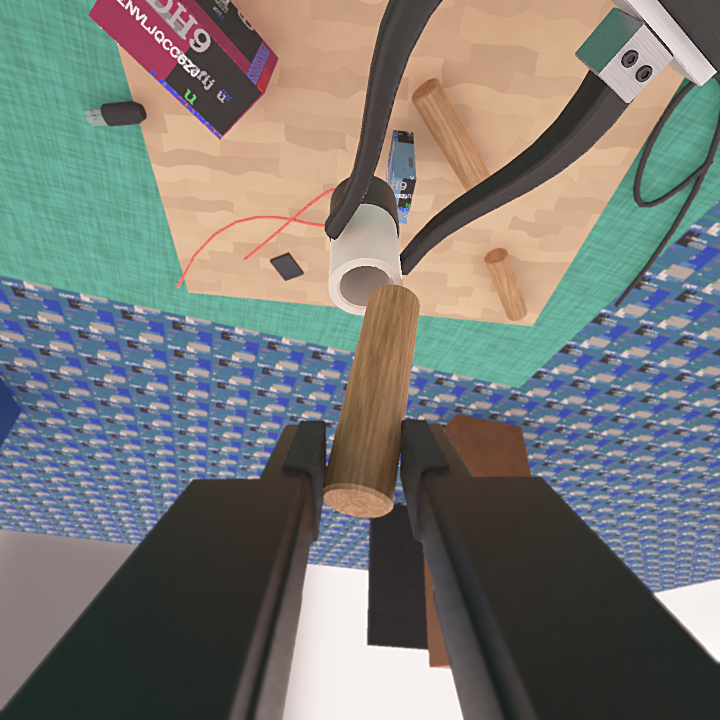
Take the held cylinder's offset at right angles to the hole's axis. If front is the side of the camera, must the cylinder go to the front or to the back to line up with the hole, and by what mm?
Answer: To the front, 5 mm.
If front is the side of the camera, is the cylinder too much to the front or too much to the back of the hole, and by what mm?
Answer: Too much to the back, 5 mm.
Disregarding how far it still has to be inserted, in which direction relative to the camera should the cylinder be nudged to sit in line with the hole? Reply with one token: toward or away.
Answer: toward
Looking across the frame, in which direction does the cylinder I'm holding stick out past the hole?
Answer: To the right.
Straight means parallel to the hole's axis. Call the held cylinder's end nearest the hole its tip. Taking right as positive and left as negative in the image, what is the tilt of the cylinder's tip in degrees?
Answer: 11°
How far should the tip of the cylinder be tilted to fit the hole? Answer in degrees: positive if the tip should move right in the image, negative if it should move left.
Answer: -11°
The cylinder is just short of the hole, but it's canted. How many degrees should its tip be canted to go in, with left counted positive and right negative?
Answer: +11°
